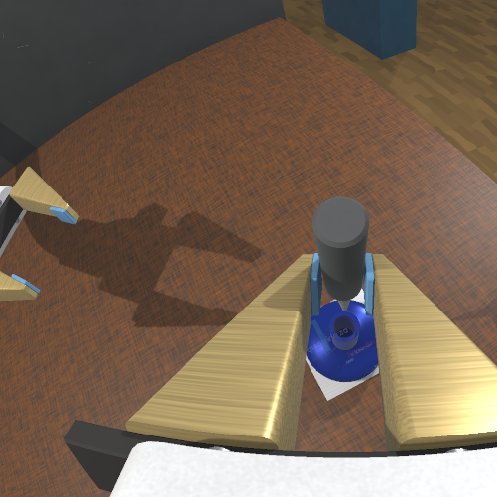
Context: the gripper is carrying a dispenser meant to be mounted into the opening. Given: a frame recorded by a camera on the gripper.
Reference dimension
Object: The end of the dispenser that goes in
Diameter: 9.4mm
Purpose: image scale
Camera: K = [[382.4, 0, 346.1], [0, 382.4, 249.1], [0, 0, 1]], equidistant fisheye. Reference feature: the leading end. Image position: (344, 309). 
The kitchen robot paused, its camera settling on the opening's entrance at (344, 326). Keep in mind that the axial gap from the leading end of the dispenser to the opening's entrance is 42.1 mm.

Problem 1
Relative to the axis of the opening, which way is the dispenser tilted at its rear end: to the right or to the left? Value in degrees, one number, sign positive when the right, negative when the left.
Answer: 0
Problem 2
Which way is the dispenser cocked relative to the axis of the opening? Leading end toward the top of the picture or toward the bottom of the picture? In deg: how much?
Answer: 0°
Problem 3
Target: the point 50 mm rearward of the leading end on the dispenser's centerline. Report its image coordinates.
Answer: (343, 279)
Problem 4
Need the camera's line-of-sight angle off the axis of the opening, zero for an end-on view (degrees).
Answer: 10°
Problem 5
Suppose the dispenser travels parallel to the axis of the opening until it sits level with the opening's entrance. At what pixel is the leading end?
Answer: (345, 324)
